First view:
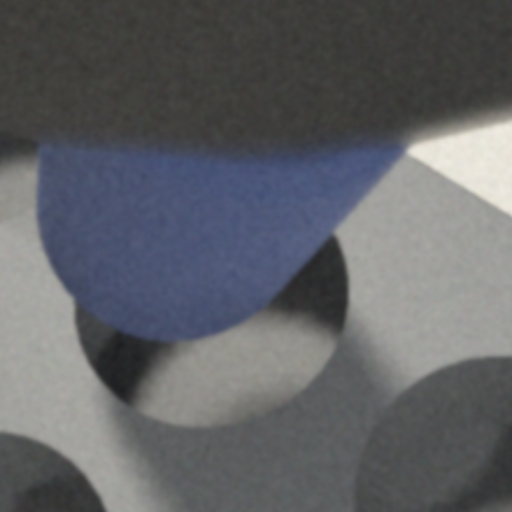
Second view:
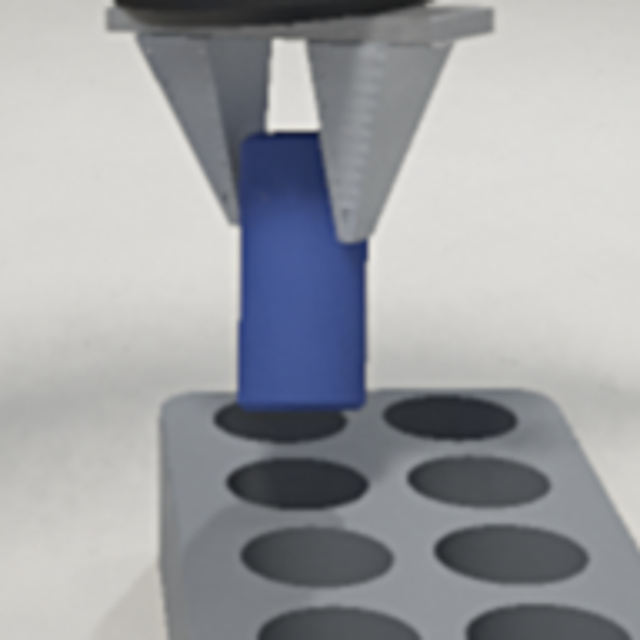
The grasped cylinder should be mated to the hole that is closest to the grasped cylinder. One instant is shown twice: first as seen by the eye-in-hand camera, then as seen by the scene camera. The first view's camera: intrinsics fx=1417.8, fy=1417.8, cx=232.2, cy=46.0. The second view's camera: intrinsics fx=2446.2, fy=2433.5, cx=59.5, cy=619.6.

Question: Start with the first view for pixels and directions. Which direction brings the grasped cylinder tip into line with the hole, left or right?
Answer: right
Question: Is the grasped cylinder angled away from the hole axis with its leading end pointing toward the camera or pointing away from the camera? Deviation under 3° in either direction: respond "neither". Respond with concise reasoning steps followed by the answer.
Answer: Leading end at [171, 208]
20 mm back along its center line: [191, 159]
If it were straight, that would be at [139, 116]
The difference has a component of 51.3 px toward the camera
At about 8.45 px/mm, that's 51.3 / 8.45 = 6.1 mm
Its back end leans asin(6.1 / 20) = 18° that way, so its leading end points away from the camera
Final answer: away
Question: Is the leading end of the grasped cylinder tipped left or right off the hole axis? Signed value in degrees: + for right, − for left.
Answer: -10
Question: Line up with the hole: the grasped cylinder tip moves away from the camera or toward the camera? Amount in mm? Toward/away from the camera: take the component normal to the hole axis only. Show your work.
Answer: The first view: leading end at [171, 208], hole at [210, 291]
The second view: leading end at [301, 411], hole at [297, 483]
Let g be the gap along the axis, d the offset away from the first view's camera, and s the offset to the right in the first view
s ≈ -1.3 mm
In the first view it looks 10.1 mm out along the axis: 0.44 g + 0.9 d + 0.01 s = 10.1
In the second view it looks 16.9 mm out along the axis: 0.93 g - 0.34 d + 0.17 s = 16.9
Solving: g = 19.1 mm, d = 1.9 mm
Final answer: 1.9 mm toward
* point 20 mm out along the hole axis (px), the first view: [185, 215]
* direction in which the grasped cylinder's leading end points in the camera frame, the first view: [-0.14, 0.35, 0.93]
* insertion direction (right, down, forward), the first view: [0.12, 0.56, 0.82]
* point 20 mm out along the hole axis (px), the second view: [300, 404]
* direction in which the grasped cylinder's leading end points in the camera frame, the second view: [-0.01, 1.00, 0.08]
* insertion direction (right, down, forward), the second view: [0.01, 0.90, 0.43]
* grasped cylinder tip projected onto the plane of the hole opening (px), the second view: [298, 487]
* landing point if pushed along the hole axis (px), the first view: [195, 281]
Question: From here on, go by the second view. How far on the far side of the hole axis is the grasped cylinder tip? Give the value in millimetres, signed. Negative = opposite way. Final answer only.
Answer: -2.3
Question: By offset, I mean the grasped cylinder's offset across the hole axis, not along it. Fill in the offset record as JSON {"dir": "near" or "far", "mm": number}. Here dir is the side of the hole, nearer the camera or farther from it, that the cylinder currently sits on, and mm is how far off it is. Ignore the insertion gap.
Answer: {"dir": "near", "mm": 2.3}
